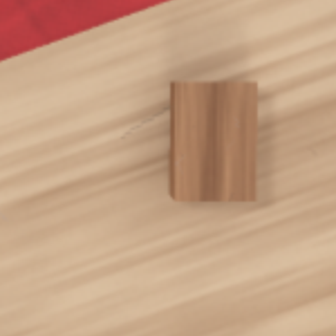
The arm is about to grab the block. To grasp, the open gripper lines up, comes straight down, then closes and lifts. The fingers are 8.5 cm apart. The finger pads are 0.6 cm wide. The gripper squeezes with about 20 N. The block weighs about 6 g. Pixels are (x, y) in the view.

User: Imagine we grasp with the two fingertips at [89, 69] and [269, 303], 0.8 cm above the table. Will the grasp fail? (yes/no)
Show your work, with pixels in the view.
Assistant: Way in: clear.
The fingers overlap it by 0.5 cm from their tips.
They meet a corner or a slope.
That's too steep for friction to hold.
Answer: yes
